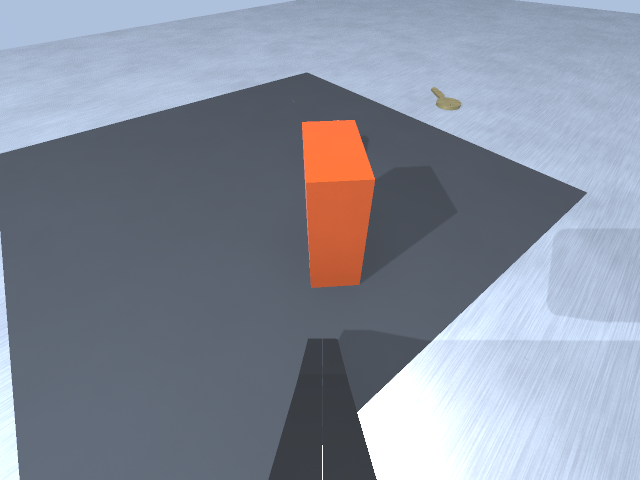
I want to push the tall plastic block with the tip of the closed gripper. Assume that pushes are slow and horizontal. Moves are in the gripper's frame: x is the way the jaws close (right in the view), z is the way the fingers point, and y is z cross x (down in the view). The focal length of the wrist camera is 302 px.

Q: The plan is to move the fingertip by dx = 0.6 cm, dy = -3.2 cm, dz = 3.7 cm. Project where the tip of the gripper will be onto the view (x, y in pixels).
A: [334, 269]

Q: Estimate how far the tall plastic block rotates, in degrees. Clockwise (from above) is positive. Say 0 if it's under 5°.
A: 0

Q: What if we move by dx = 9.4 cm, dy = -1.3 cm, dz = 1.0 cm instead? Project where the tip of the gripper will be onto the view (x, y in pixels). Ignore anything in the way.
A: [524, 321]

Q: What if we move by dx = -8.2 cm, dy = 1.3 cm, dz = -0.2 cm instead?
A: [135, 386]
